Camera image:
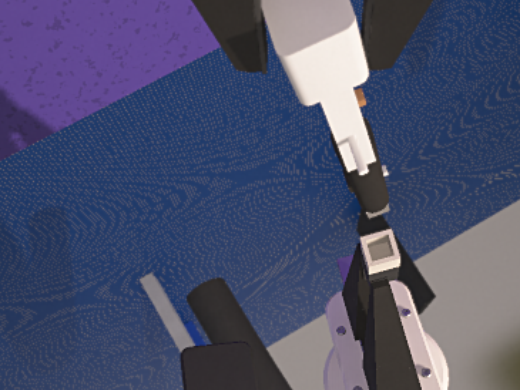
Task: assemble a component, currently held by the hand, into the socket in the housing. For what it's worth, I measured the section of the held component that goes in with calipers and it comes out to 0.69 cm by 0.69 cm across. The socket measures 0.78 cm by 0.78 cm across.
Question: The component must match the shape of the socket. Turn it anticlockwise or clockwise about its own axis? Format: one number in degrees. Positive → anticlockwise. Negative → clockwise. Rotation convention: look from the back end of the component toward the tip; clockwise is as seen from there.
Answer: -2
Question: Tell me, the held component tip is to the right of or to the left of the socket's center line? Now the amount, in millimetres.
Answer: 2 mm left
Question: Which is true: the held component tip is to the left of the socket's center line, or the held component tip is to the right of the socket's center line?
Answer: Left
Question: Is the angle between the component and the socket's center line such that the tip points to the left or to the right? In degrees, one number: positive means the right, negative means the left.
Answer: 8
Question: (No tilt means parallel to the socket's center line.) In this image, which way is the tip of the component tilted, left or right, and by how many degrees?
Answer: Right, 8 degrees
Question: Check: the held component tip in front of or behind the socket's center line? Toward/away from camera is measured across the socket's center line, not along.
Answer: Behind
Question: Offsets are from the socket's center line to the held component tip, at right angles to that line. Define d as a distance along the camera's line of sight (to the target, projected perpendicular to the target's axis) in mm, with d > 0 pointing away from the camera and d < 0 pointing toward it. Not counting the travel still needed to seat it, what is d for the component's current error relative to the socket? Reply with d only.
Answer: 8
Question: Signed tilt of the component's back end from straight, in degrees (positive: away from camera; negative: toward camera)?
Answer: -3°
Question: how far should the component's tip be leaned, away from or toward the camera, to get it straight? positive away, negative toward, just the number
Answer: -3°
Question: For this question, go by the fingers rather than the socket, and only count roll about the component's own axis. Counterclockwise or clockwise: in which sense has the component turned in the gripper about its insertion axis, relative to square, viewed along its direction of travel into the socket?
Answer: Counterclockwise
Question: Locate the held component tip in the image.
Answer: (376, 205)
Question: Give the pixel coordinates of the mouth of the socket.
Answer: (380, 247)
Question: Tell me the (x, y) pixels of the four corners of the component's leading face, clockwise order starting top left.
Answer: (362, 199), (383, 191), (390, 211), (369, 219)
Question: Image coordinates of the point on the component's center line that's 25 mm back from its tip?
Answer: (363, 169)
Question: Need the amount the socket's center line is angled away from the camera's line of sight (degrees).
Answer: 21
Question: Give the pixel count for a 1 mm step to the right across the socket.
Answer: 3.0
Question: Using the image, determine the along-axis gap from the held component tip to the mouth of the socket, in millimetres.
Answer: 15
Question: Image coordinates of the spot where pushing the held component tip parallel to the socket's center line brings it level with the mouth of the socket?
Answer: (375, 225)
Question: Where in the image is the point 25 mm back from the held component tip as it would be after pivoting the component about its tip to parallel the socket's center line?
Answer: (377, 164)
